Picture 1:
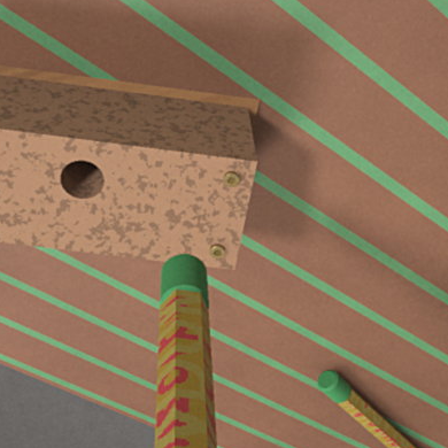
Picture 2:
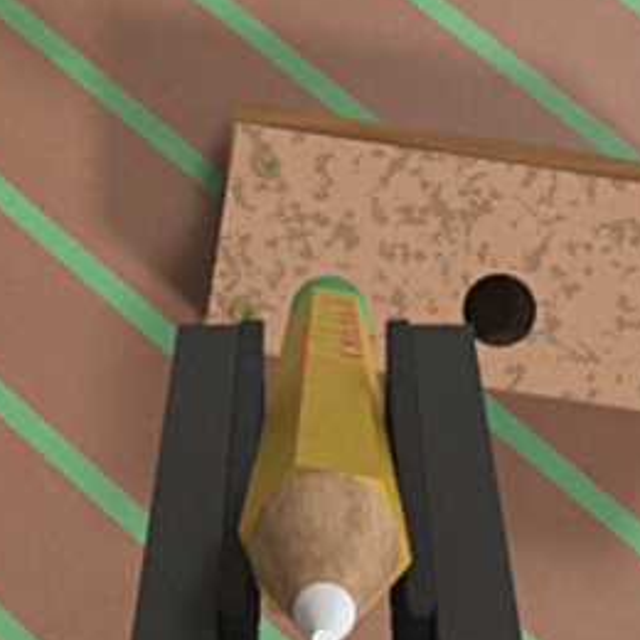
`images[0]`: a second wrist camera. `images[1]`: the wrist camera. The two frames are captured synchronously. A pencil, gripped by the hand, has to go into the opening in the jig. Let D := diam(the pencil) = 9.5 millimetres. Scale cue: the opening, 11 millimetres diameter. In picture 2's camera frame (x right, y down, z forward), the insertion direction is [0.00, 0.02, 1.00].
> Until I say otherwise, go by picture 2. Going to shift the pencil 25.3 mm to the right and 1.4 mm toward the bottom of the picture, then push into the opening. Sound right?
Not yet. Tilt the pencil's back end 4° toward the top of the picture, pivoting on its leading end. Then make that move, and slide it straight in.
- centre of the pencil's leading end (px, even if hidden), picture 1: [183, 271]
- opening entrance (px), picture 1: [82, 179]
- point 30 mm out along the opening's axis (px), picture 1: [65, 248]
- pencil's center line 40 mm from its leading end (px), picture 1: [185, 406]
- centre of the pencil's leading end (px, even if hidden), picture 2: [328, 312]
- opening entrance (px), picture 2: [499, 310]
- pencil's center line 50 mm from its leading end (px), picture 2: [327, 369]
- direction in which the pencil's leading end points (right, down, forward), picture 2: [0.01, -0.04, 1.00]
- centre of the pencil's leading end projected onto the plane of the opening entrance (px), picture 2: [326, 301]
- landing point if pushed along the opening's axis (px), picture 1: [184, 184]
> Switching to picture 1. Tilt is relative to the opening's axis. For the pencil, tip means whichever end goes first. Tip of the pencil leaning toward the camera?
No
